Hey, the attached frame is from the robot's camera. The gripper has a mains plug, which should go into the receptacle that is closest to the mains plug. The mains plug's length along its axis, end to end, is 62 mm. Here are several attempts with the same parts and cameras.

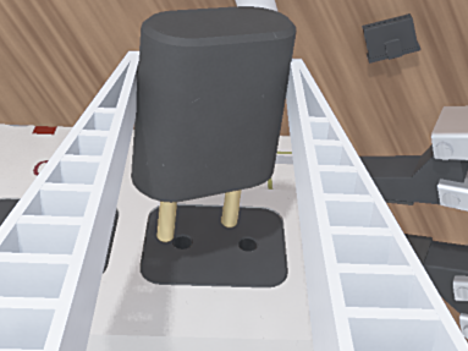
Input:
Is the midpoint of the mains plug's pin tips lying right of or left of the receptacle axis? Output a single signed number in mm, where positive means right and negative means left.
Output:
-5.1
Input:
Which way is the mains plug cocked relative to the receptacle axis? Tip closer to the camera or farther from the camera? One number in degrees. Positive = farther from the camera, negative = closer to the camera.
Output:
-4
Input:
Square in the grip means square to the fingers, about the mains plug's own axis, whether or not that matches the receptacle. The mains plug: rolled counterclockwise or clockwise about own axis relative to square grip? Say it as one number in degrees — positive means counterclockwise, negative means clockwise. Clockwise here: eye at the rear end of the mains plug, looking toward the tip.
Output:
26
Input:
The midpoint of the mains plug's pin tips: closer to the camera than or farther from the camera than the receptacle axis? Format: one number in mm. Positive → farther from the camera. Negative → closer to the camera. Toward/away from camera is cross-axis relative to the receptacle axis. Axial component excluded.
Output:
-7.5
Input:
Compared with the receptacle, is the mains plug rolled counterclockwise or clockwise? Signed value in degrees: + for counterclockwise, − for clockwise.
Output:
25
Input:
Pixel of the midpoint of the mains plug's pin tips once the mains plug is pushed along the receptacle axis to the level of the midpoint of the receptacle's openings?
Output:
(196, 261)

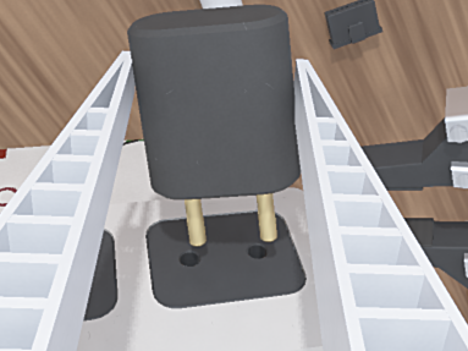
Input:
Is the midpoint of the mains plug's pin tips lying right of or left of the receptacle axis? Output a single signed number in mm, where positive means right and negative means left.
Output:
2.4
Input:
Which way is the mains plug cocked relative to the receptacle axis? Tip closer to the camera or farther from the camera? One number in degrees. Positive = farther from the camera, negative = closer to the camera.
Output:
-11
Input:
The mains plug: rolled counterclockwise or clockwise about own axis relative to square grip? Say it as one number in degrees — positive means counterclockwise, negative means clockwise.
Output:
-4
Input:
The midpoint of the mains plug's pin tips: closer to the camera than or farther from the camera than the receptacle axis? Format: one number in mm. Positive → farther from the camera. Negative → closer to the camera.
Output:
-3.4
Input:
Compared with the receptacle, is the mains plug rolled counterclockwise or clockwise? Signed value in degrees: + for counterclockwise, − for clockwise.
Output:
-15
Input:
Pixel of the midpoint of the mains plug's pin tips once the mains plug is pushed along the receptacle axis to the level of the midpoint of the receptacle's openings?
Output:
(231, 264)

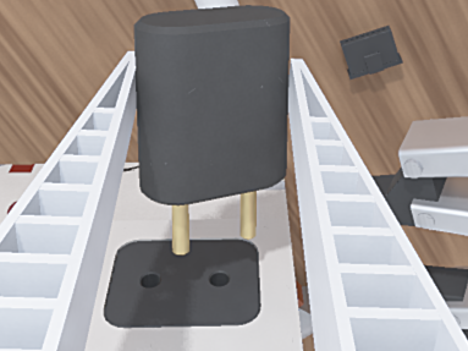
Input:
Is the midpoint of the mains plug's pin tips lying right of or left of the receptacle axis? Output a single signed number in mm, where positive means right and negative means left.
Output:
8.6
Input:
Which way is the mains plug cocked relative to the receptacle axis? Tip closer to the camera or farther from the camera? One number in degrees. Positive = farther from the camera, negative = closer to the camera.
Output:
-10
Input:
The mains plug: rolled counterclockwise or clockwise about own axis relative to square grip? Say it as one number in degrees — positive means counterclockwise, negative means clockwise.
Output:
22
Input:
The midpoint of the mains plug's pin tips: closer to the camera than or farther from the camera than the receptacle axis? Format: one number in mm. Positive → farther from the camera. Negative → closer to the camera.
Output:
-2.6
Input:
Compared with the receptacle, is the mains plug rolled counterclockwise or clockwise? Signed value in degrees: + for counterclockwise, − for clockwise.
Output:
23
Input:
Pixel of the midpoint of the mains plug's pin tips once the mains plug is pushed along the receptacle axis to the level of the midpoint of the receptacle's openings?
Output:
(216, 283)
